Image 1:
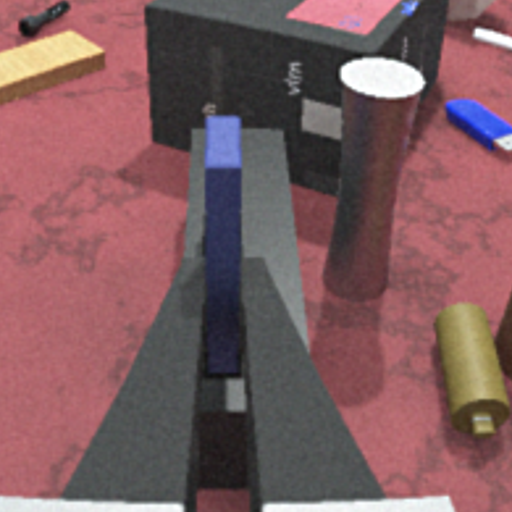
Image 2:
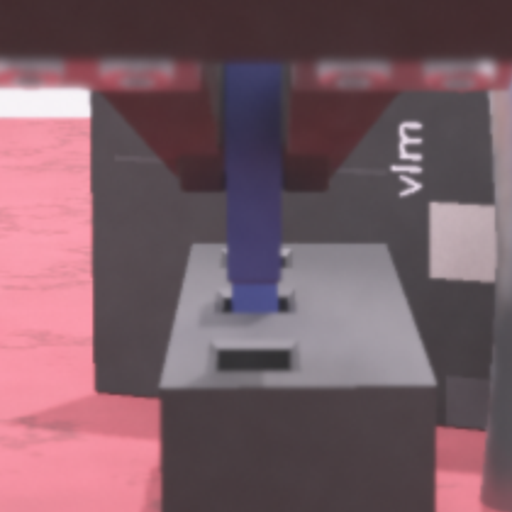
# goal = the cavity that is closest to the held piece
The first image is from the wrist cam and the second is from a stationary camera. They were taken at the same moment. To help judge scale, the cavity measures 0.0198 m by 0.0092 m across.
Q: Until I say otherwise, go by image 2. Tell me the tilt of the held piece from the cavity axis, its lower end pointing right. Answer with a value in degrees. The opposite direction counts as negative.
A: 0

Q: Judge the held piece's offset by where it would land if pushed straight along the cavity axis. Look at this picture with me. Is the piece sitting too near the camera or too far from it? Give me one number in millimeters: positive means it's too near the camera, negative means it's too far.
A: +10.7 mm

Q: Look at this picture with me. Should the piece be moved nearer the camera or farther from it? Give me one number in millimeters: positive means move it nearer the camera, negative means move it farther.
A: -10.7 mm
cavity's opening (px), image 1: (222, 345)
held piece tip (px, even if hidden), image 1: (223, 345)
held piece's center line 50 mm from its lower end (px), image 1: (223, 155)
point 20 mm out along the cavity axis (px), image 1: (222, 285)
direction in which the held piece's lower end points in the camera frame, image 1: [0.00, 0.80, 0.60]
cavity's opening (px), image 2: (253, 355)
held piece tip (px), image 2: (254, 274)
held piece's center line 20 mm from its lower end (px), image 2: (253, 104)
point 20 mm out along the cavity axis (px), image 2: (253, 193)
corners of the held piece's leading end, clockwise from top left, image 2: (233, 264), (276, 264), (277, 284), (231, 284)
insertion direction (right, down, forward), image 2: [-0.01, 0.99, 0.13]
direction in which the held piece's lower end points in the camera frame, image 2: [-0.01, 0.99, 0.13]
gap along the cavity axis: 11.7 mm
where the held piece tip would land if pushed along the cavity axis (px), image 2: (255, 371)
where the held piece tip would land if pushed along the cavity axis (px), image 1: (223, 379)
